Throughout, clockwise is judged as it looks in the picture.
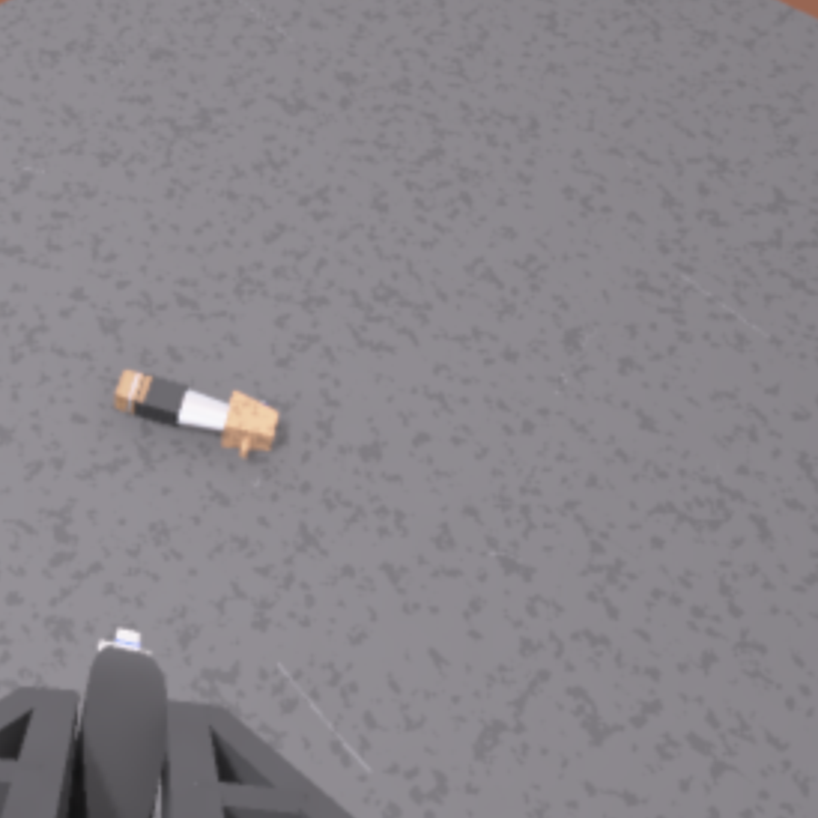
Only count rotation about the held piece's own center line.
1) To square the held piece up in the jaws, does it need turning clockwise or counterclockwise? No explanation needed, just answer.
Counterclockwise
